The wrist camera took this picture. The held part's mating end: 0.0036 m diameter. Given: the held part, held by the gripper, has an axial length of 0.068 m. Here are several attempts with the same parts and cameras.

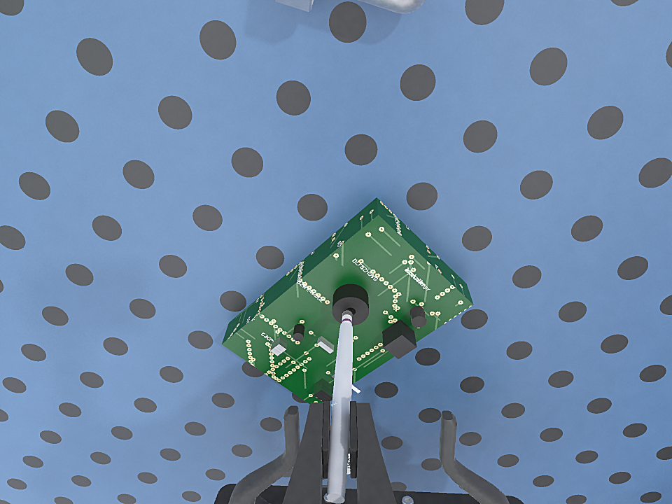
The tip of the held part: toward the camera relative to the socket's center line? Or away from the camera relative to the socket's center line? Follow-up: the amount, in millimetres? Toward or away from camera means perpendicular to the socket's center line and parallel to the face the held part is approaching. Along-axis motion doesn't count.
0 mm
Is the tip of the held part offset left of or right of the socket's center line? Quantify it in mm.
Left, 1 mm
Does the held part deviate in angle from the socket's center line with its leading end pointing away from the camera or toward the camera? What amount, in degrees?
0 degrees

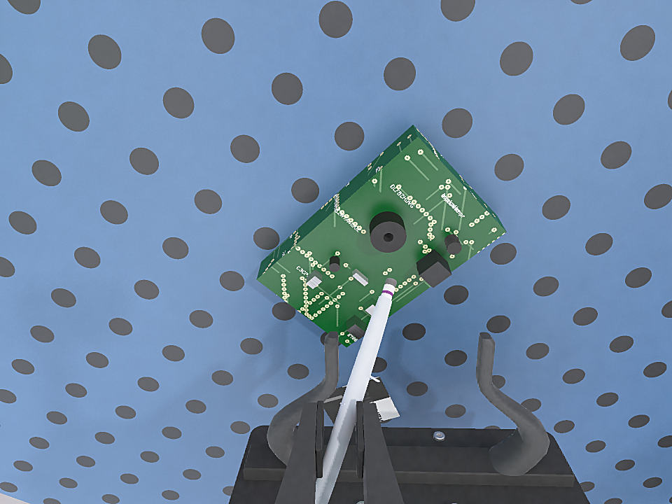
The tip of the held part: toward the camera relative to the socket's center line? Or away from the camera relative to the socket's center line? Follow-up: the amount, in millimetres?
0 mm
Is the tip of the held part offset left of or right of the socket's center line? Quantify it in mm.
Left, 1 mm
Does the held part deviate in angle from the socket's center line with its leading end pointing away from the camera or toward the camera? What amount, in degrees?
Toward, 26 degrees

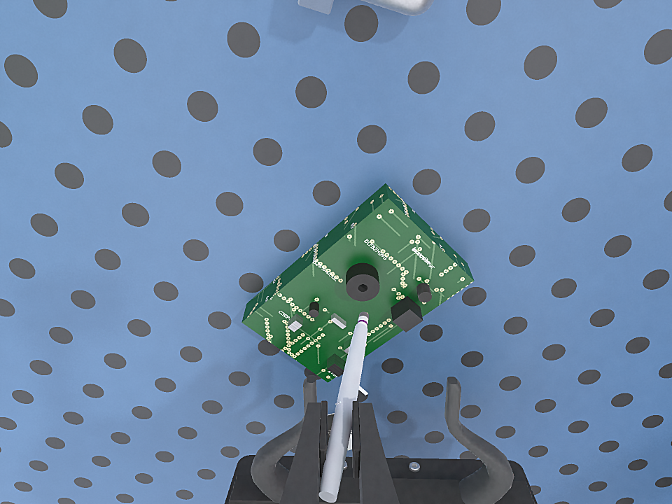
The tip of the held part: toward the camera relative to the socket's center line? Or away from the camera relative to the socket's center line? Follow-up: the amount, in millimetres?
Toward, 2 mm
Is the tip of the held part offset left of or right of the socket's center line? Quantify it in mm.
0 mm
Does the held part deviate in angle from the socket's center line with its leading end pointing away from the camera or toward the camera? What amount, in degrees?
Away, 1 degree

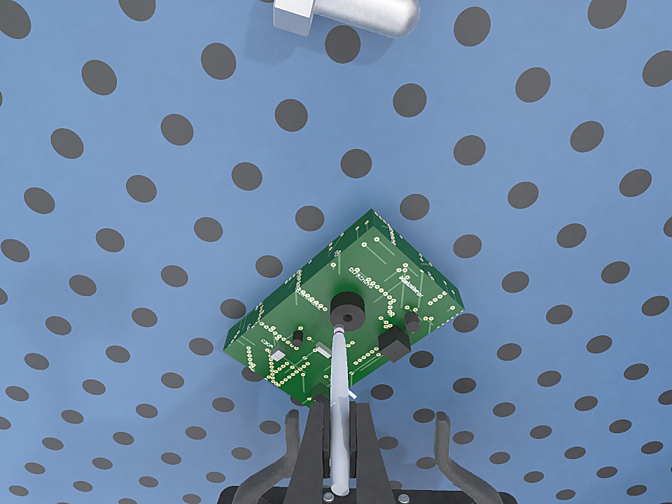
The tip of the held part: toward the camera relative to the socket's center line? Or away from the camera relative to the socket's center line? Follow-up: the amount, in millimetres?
Toward, 1 mm
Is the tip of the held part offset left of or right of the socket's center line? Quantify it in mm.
Left, 3 mm
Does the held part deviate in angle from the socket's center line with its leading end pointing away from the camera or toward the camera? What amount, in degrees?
Away, 8 degrees

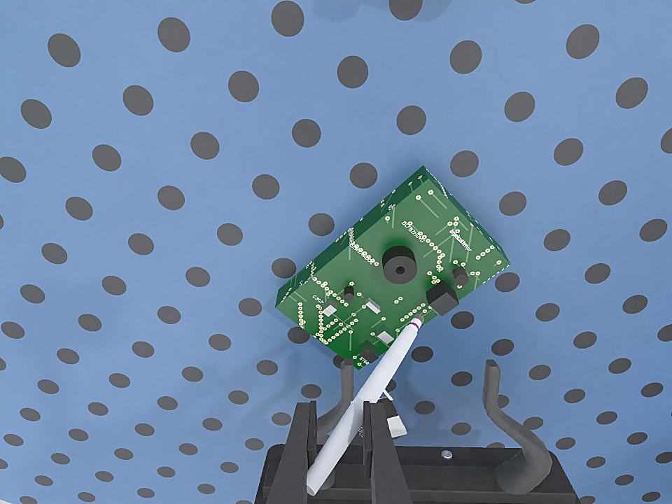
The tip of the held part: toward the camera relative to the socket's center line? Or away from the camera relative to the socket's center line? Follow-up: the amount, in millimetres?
Away, 1 mm
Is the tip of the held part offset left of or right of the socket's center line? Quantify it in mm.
Right, 3 mm

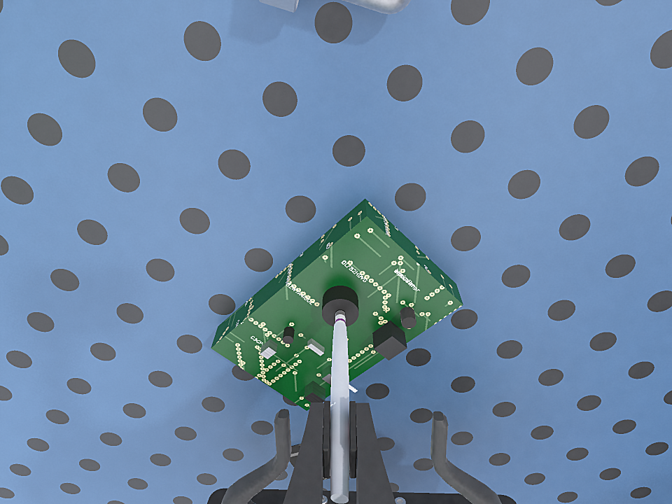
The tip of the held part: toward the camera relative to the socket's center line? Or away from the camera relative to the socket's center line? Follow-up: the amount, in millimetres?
0 mm
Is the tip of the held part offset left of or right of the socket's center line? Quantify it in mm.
0 mm
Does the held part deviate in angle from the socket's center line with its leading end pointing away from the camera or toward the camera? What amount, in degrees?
0 degrees

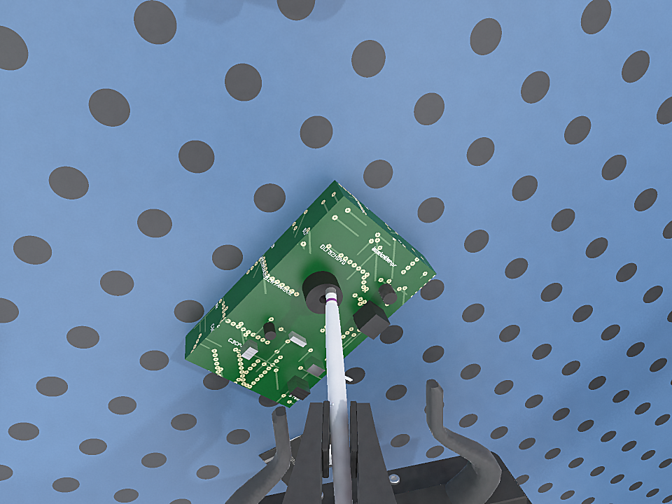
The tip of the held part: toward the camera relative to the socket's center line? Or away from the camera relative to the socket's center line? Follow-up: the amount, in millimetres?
Toward, 5 mm
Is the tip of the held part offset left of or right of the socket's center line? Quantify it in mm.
Right, 3 mm
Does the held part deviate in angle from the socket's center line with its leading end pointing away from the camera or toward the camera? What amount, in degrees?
Toward, 13 degrees

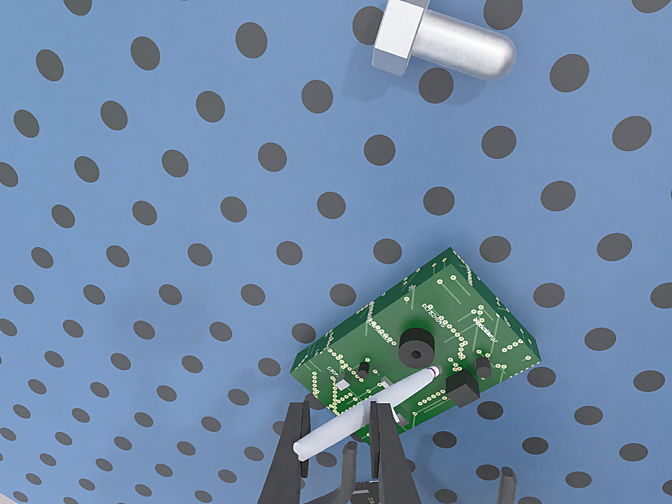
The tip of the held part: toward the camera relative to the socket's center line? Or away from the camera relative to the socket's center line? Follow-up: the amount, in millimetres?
Toward, 2 mm
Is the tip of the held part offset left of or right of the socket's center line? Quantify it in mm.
Right, 8 mm
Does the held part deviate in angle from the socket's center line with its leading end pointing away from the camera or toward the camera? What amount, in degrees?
Away, 18 degrees
